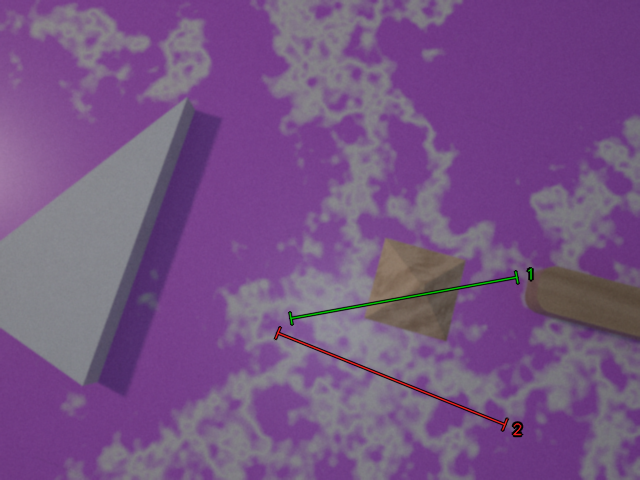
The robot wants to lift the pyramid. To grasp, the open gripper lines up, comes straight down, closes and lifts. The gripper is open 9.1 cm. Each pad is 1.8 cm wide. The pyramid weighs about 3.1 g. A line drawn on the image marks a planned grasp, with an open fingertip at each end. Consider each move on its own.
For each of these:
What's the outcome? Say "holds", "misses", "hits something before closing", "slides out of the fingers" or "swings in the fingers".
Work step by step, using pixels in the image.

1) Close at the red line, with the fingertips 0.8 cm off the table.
Open fingertips: (277, 333) and (504, 424)
Way in: clear.
Between the pads: nothing. They close 1.9 cm to the side of it.
Answer: misses

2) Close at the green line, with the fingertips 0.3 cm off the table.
Open fingertips: (291, 318) and (516, 277)
Way in: a finger hits the paintbrush at (536, 296).
Answer: hits something before closing
